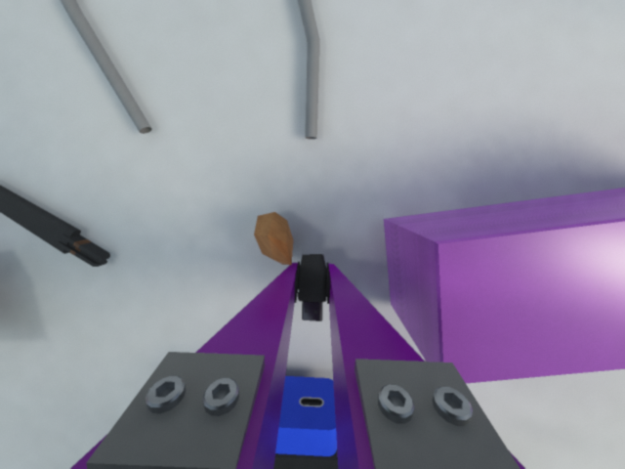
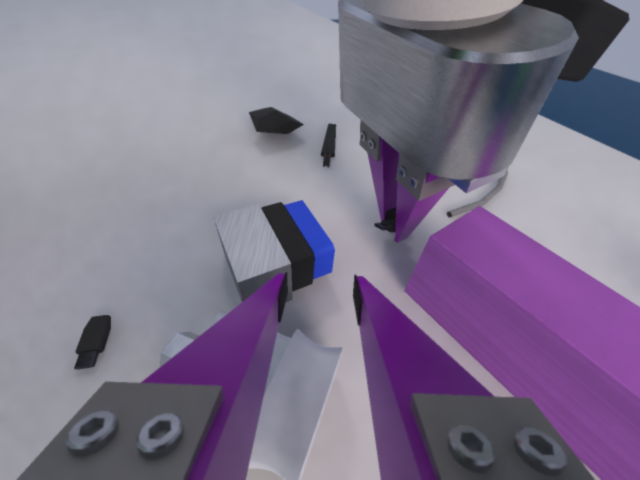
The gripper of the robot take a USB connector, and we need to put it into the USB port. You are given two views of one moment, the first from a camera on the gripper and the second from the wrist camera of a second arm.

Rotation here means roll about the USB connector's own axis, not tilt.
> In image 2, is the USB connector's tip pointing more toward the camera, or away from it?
toward

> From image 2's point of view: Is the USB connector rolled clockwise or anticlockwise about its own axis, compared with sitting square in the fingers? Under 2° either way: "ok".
anticlockwise
